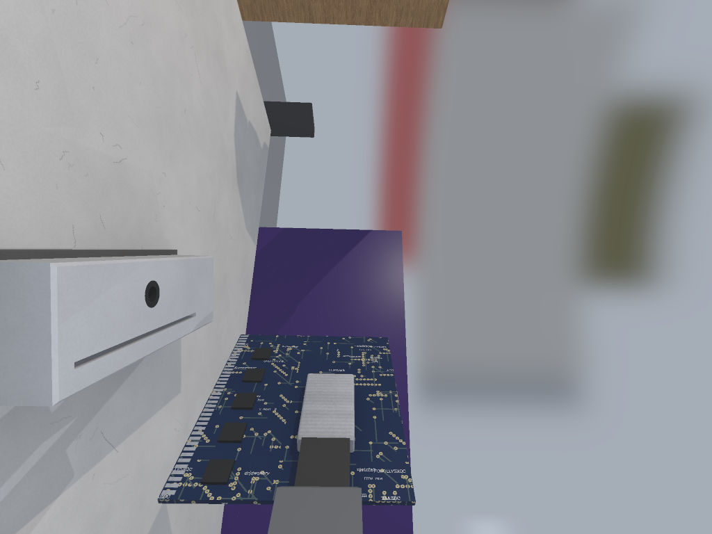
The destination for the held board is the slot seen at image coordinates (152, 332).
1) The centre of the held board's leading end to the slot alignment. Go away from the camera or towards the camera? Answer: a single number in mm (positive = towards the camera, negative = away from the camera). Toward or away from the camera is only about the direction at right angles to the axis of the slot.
-0.2
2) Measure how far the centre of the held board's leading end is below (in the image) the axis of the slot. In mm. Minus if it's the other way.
22.7
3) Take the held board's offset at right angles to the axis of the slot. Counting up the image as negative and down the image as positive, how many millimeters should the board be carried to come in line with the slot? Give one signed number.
-22.7 mm
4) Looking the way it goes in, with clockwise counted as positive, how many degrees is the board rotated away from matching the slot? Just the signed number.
-20
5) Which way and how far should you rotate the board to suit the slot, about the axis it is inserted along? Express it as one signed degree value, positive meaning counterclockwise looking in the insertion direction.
-20°
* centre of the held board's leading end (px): (210, 396)
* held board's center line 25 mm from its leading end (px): (278, 397)
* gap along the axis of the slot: 25.0 mm
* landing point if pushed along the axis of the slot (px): (141, 395)
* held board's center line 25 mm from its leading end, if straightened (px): (278, 397)
